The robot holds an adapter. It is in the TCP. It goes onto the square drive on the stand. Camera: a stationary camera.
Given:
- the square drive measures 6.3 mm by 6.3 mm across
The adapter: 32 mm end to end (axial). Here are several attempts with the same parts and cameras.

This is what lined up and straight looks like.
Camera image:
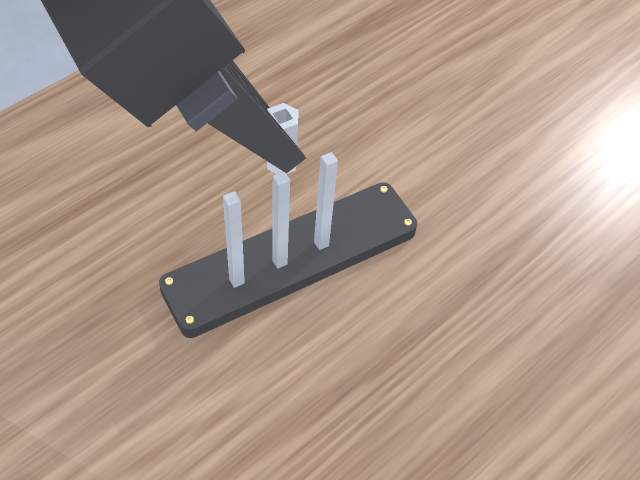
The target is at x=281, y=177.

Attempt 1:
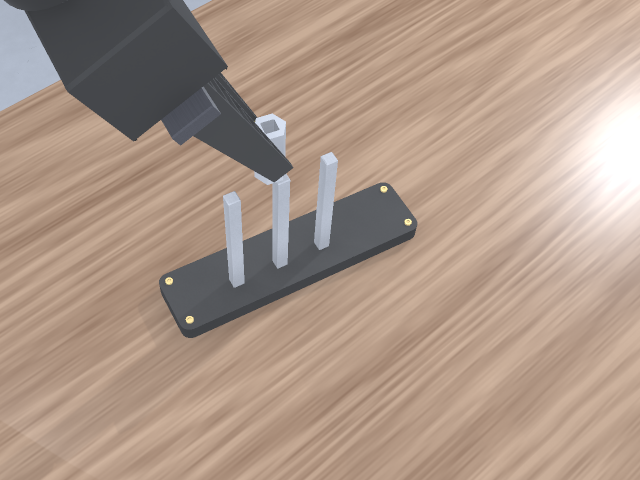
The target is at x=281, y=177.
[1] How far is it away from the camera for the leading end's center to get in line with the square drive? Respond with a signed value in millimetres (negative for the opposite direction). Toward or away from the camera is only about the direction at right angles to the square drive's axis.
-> -1.4

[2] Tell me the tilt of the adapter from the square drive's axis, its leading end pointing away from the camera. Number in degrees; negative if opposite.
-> 0
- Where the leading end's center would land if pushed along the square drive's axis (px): x=269, y=174

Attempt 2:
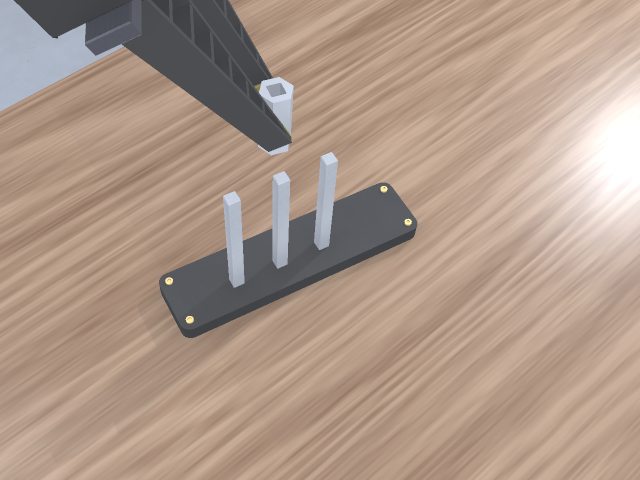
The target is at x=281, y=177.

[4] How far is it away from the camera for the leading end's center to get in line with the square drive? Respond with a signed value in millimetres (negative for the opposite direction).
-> 1.7

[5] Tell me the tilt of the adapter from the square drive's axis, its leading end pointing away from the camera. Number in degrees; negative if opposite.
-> -2
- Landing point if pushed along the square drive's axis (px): x=274, y=180

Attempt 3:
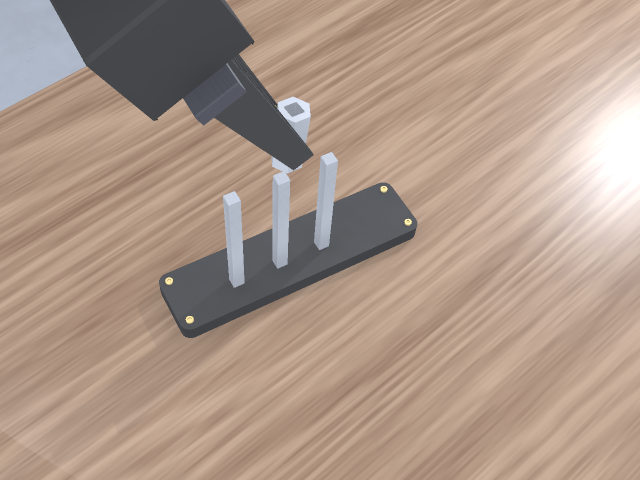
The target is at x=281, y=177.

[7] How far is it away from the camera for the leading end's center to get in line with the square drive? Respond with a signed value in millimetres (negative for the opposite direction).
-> 4.1

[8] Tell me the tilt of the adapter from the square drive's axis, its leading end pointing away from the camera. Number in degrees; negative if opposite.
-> -3
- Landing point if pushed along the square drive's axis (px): x=285, y=184

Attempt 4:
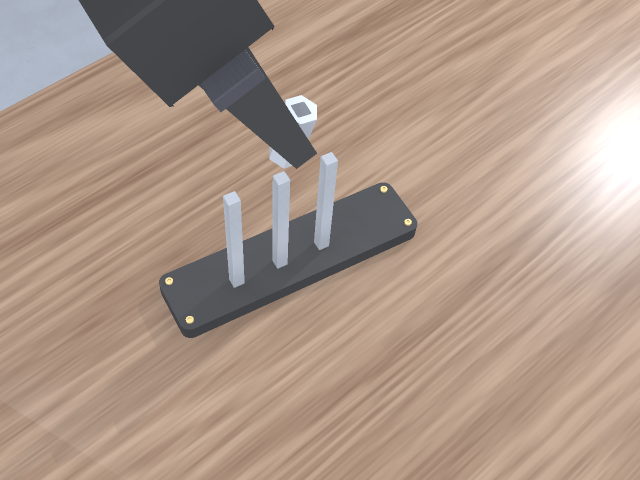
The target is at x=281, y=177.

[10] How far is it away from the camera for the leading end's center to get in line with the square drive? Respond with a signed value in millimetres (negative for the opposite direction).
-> 4.8

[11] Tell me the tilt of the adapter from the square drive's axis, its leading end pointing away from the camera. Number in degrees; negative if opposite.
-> 3
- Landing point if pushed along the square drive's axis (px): x=283, y=185

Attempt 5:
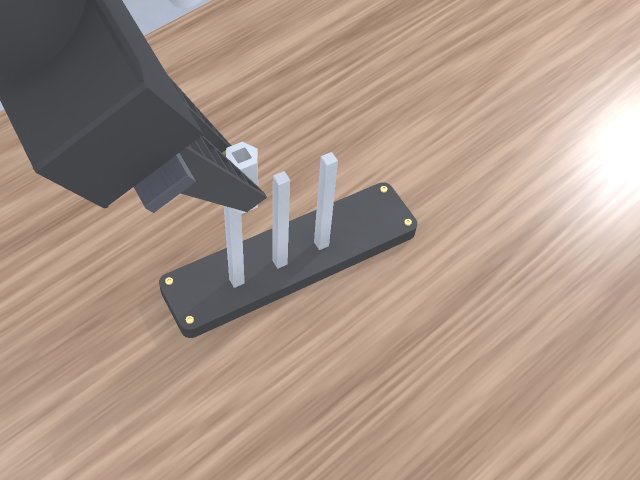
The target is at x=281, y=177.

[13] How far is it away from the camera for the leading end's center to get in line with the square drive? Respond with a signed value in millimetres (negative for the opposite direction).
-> 14.7

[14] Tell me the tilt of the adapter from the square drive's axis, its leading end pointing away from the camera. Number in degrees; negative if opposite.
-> 0
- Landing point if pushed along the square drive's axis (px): x=243, y=202

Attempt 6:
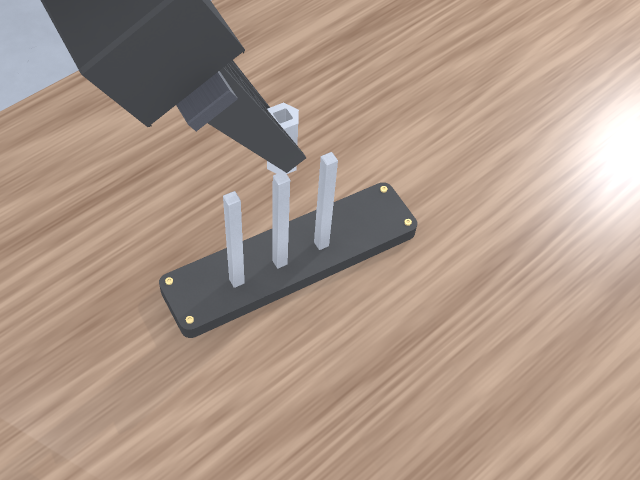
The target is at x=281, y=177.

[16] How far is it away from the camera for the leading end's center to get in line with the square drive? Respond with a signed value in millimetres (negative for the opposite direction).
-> 0.0

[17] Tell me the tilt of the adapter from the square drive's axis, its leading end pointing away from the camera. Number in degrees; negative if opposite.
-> 0
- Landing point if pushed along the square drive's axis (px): x=281, y=177

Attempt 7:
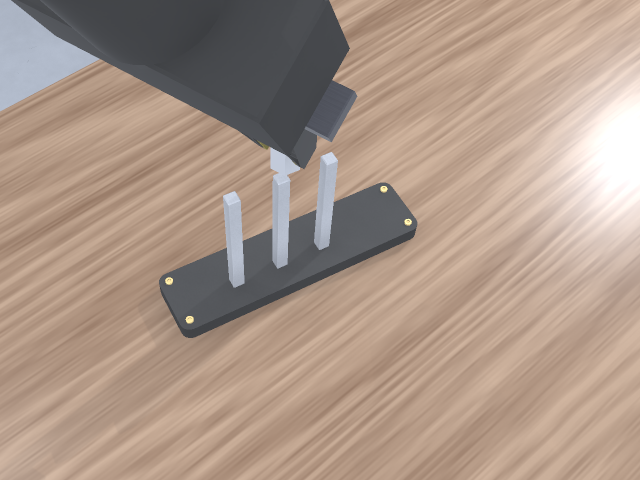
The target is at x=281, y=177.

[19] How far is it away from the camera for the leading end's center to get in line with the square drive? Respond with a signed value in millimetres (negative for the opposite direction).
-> -0.6

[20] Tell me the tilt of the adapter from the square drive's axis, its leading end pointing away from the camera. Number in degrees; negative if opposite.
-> 0
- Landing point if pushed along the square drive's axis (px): x=285, y=176
